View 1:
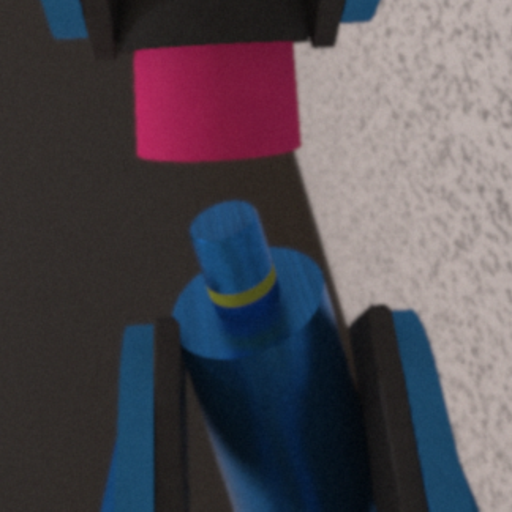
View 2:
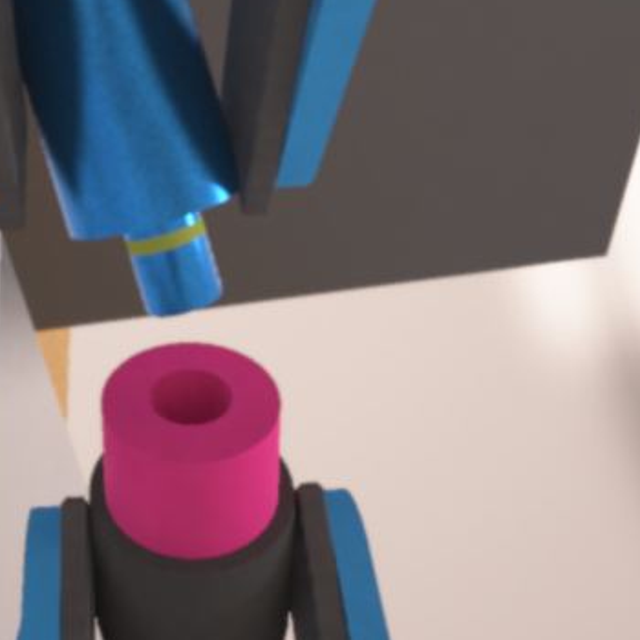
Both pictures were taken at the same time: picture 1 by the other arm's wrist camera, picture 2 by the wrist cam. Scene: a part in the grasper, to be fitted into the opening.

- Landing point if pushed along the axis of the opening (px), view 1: (218, 144)
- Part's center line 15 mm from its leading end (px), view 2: (136, 138)

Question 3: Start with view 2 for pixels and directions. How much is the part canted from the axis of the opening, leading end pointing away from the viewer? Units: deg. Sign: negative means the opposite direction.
-16

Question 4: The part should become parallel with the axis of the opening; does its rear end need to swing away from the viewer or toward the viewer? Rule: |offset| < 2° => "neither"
Toward

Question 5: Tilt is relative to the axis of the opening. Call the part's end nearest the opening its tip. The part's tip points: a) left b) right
b

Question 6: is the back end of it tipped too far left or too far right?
left
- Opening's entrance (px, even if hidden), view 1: (219, 148)
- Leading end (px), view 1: (222, 220)
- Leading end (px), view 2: (185, 302)
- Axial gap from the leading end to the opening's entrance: 7.2 mm

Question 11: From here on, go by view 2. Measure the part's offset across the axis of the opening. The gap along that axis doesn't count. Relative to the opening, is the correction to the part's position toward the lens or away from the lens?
Toward the lens

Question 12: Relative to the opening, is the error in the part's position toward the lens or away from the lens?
Away from the lens
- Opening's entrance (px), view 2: (190, 395)
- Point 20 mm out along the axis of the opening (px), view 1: (232, 377)
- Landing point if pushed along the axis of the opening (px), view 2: (186, 371)
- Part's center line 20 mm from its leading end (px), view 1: (278, 394)
